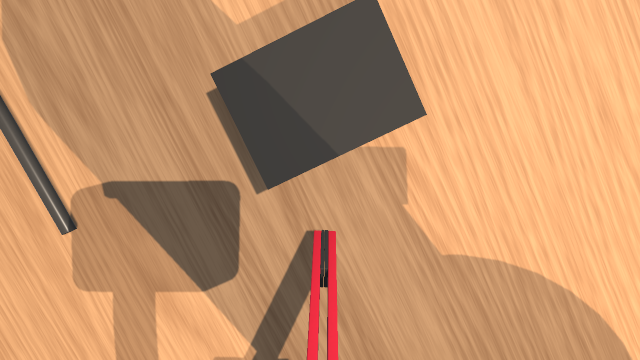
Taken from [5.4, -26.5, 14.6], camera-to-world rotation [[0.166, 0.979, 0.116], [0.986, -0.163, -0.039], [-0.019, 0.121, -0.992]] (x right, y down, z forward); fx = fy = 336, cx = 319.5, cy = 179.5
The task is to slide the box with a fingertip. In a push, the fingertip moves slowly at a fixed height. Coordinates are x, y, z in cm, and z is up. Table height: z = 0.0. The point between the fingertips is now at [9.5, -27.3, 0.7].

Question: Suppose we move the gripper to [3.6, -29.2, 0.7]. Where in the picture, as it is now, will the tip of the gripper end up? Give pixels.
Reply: [253, 107]

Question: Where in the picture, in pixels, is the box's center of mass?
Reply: [319, 97]

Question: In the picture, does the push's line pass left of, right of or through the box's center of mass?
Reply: Left of it

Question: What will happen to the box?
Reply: It slides, and turns clockwise by about 45° (seen from above).
